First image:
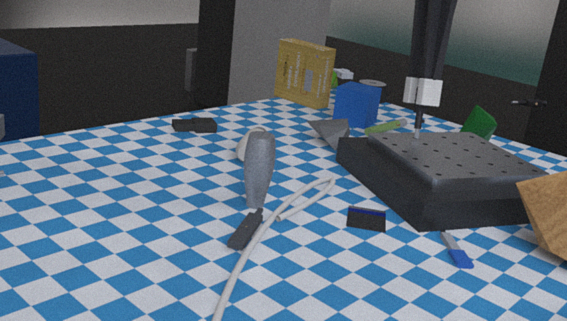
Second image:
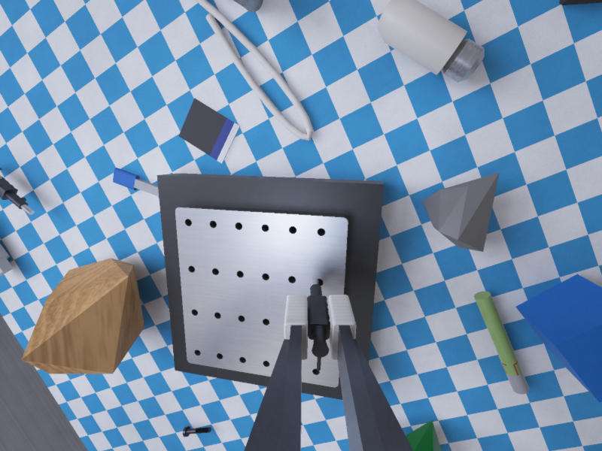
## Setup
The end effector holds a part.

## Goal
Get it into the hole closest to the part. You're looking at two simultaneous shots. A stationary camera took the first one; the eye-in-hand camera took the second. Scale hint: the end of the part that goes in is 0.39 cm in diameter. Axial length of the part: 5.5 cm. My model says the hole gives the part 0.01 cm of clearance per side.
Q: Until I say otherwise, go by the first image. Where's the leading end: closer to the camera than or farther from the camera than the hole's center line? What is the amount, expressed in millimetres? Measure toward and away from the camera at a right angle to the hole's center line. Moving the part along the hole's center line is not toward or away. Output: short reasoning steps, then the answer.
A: The first image: leading end at (416, 138), hole at (415, 137)
The second image: leading end at (315, 281), hole at (319, 282)
Let g be the gap along the axis, d the offset away from the first image's camera, and s the offset to the right in the first image
s ≈ 1.0 mm
In the first image it looks -0.1 mm out along the axis: 0.96 g + 0.28 d = -0.1
In the second image it looks -2.4 mm across the axis (right is positive): 0.94 d - 0.34 s = -2.4
Solving: g = 0.5 mm, d = -2.2 mm
Answer: 2.2 mm closer
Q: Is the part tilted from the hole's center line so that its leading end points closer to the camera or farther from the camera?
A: Closer
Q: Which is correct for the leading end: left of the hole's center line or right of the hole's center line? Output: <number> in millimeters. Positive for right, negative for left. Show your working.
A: Leading end at (416, 138), hole at (415, 137)
Gap along the axis ≈ 0.5 mm
Pushed straight in, it lands at (416, 138)
Its miss has a component of 1.1 px right
Scale that way ≈ 1.17 px/mm
Offset = 1.1 / 1.17 = 0.9 mm
Answer: 0.9
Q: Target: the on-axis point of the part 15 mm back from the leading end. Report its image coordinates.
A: (418, 120)
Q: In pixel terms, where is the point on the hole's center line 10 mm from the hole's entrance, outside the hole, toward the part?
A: (417, 126)
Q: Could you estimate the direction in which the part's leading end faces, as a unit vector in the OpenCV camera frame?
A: [-0.11, 0.98, 0.14]
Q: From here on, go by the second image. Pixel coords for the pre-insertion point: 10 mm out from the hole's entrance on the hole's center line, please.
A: (316, 290)
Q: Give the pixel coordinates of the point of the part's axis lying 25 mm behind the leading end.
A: (317, 306)
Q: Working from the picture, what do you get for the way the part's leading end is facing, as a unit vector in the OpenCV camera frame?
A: [0.00, -0.30, 0.95]
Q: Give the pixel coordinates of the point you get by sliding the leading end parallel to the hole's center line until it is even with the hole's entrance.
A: (315, 281)
